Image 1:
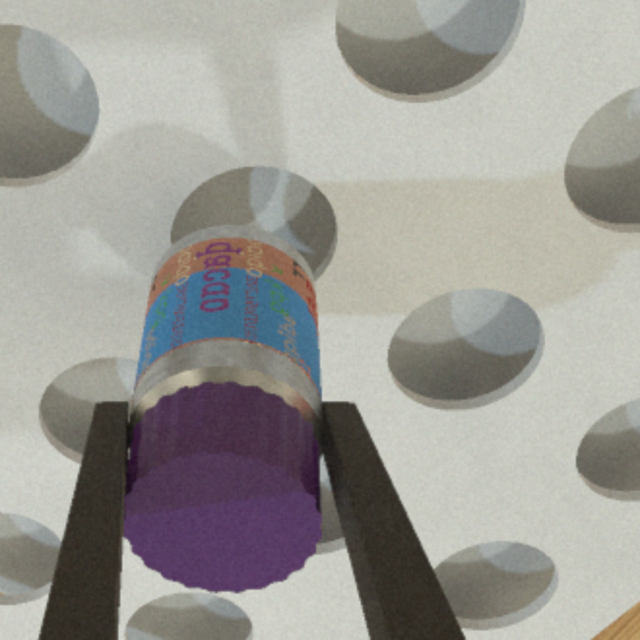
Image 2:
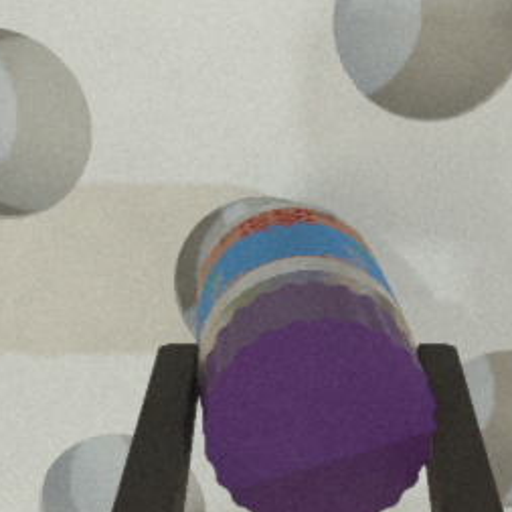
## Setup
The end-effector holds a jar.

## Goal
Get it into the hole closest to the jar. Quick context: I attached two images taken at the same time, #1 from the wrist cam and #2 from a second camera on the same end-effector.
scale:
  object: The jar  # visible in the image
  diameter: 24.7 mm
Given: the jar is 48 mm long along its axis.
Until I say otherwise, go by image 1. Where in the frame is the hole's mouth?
(254, 239)
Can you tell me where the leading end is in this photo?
(233, 286)
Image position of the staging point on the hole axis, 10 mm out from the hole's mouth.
(259, 275)
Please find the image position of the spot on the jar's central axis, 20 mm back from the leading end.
(228, 371)
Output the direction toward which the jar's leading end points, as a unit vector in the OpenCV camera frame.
[0.08, -0.55, 0.83]
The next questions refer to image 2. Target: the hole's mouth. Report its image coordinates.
(264, 286)
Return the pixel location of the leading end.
(288, 287)
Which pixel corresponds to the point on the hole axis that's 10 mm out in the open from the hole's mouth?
(260, 307)
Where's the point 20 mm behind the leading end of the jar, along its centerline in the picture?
(299, 336)
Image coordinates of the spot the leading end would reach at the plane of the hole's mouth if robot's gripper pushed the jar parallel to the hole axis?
(289, 268)
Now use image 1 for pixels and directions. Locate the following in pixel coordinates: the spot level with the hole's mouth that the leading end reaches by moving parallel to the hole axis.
(229, 253)
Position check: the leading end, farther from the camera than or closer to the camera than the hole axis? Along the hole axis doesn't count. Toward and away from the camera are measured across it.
farther
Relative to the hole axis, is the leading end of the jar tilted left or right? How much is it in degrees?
5 degrees right
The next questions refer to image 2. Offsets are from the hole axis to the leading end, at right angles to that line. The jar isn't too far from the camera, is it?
No, it isn't.
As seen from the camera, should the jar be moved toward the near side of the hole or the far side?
far
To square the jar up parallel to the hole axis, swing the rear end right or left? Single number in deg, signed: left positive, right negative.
5
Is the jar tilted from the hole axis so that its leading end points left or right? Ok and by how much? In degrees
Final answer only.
5 degrees left
